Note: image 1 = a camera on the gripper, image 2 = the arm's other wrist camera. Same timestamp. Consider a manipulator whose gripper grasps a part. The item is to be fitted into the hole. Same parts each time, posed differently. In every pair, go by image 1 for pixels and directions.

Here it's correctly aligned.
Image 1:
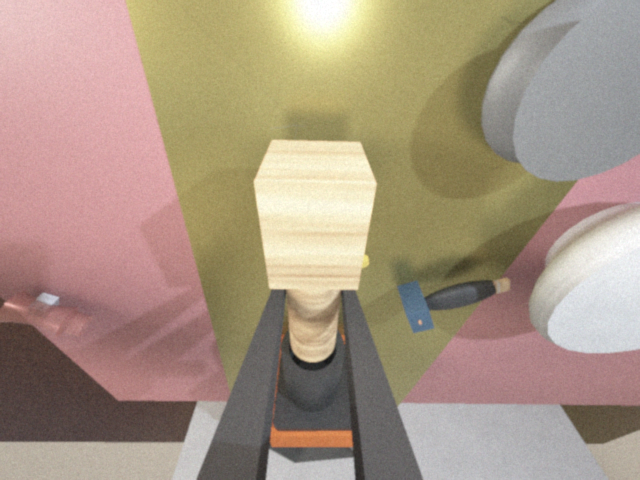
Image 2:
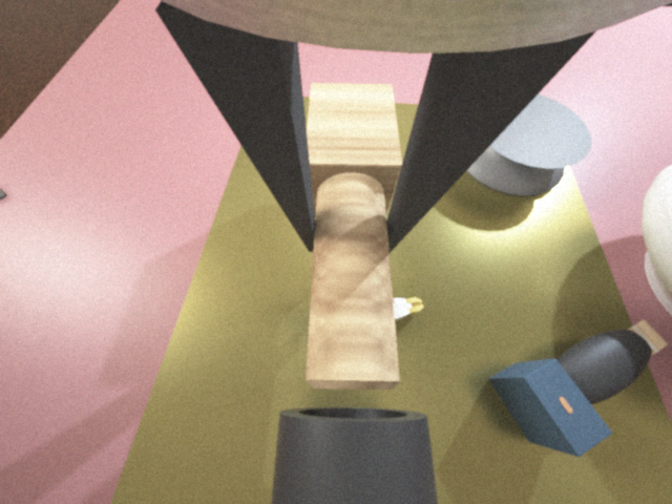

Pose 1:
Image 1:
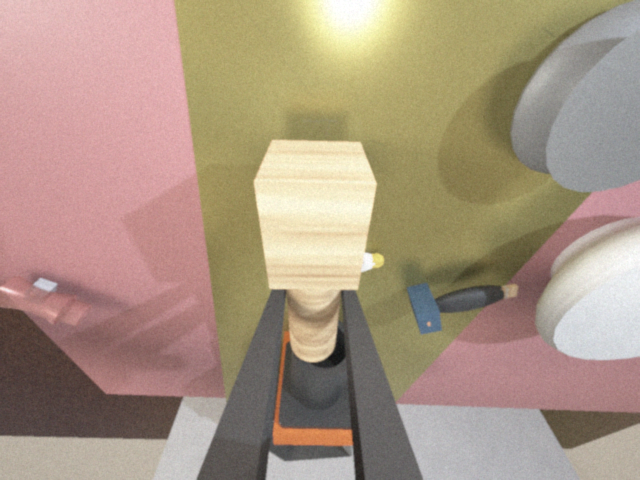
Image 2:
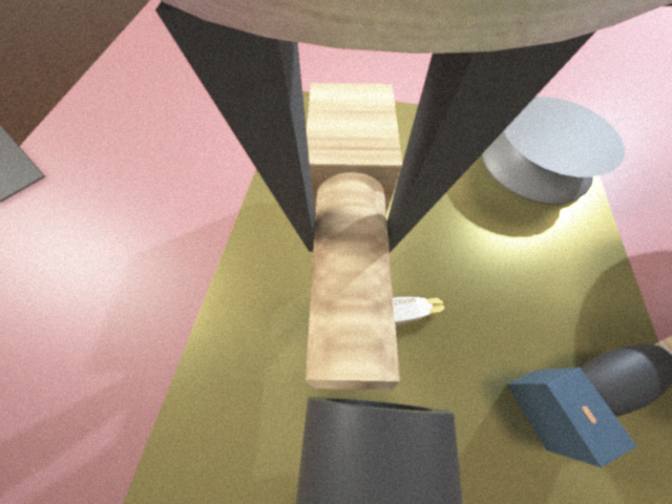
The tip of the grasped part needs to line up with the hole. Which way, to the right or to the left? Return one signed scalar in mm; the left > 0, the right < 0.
-7.1

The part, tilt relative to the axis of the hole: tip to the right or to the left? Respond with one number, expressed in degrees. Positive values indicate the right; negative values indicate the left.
4

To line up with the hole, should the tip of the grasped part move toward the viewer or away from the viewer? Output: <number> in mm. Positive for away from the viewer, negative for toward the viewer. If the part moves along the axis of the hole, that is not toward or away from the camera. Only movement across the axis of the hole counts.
1.7

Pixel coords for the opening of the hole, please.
(324, 343)

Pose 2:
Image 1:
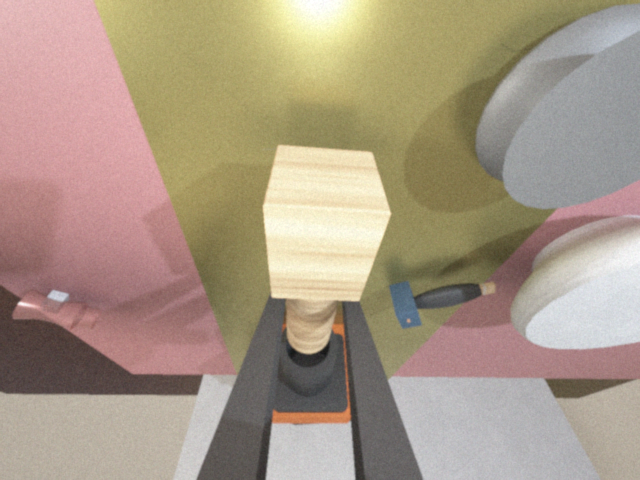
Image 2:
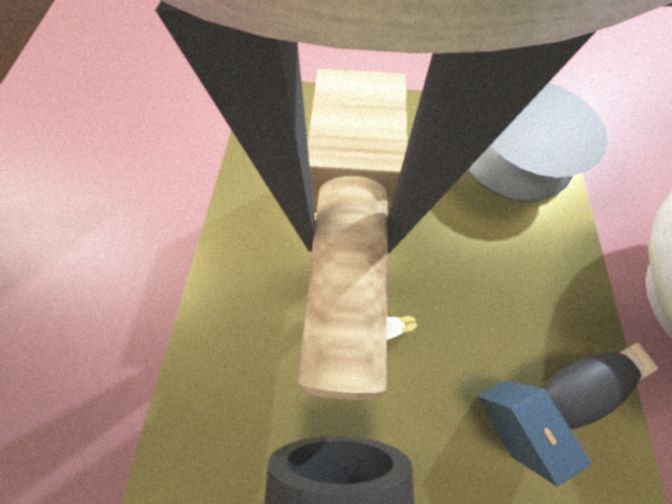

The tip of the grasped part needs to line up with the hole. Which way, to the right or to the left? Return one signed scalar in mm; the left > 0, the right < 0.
0.3

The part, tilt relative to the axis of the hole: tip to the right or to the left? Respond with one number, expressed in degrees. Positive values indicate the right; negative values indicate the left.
-3

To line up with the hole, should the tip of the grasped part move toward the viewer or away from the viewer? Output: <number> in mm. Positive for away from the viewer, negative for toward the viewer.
-0.5

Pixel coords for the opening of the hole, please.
(308, 343)
